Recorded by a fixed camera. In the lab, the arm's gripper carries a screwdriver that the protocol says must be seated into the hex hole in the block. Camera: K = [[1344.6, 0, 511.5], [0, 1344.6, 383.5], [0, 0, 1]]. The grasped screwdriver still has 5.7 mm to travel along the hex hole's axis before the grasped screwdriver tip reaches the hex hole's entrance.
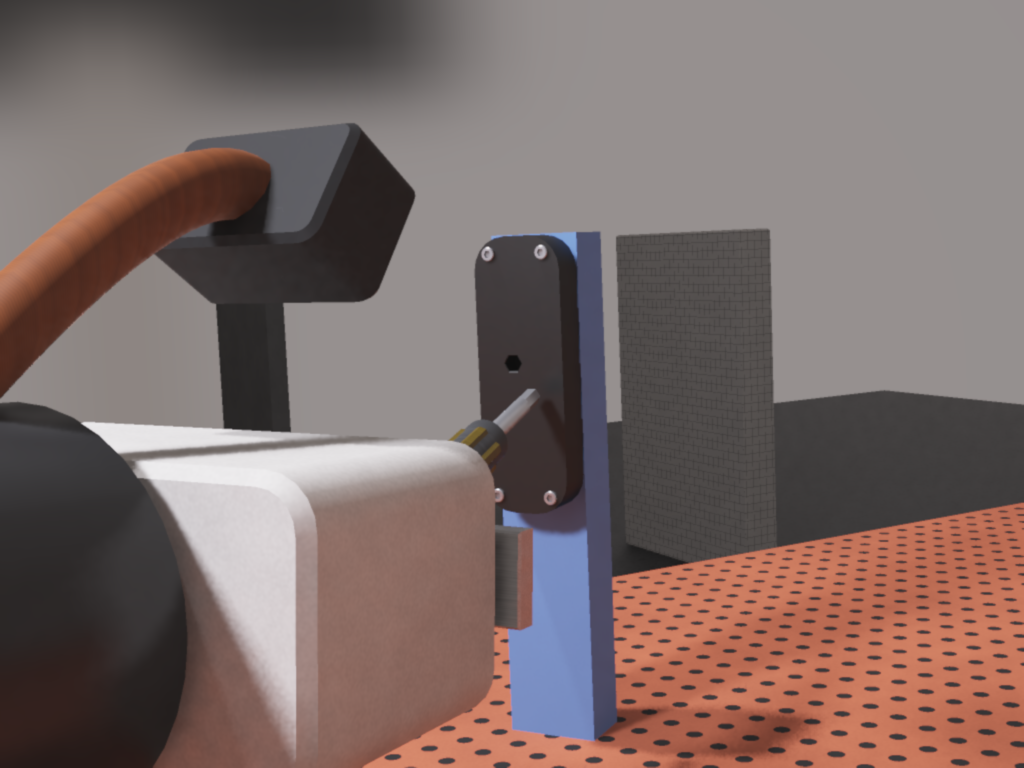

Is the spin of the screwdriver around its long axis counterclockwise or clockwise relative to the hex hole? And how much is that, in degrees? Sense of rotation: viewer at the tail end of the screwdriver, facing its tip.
Clockwise, 1°
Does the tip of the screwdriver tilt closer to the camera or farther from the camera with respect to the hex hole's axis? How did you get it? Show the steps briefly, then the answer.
Tip at (532, 395)
30 mm back along its center line: (498, 428)
If it were straight, that would be at (487, 408)
The difference has a component of 4.8 px closer to the camera
At about 3.03 px/mm, that's 4.8 / 3.03 = 1.6 mm
Its tail end leans asin(1.6 / 30) = 3° that way, so its tip points farther from the camera
Answer: Farther
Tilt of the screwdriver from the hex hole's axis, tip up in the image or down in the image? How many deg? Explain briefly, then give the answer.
Tip at (532, 395)
30 mm back along its center line: (498, 428)
If it were straight, that would be at (487, 408)
The difference has a component of 23.0 px down in the image
At about 3.45 px/mm, that's 23.0 / 3.45 = 6.7 mm
Its tail end leans asin(6.7 / 30) = 13° that way, so its tip points up in the image
Answer: Up, 13°
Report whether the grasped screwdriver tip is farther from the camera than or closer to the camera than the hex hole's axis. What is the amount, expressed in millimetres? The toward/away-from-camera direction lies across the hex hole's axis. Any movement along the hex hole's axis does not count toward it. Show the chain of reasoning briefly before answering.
Tip at (532, 395), hex hole at (512, 363)
Gap along the axis ≈ 5.7 mm
Pushed straight in, it lands at (540, 393)
Its miss has a component of 20.0 px closer to the camera
Scale that way ≈ 2.83 px/mm
Offset = 20.0 / 2.83 = 7.1 mm
Answer: Closer, 7.1 mm
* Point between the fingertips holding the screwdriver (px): (409, 519)
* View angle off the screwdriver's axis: 27°
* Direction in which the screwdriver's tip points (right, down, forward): [0.34, -0.31, 0.89]
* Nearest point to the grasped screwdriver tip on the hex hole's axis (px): (504, 365)
